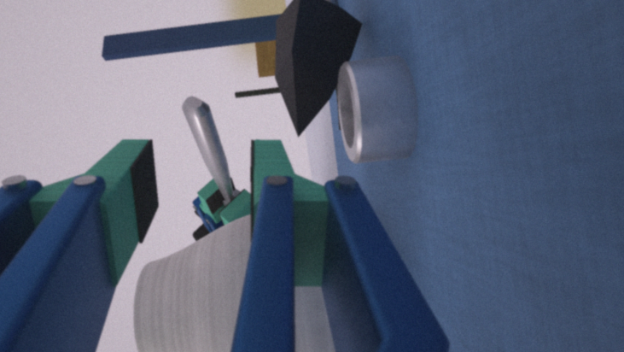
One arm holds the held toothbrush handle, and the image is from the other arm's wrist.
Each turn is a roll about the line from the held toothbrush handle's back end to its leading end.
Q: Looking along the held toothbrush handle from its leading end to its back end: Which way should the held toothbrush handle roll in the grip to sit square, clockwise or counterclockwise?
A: clockwise
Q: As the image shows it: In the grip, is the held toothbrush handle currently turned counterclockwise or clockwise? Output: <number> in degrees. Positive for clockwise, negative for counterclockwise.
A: -12
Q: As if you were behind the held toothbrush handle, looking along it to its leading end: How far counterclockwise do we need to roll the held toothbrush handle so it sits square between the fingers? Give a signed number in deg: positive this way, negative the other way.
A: 12
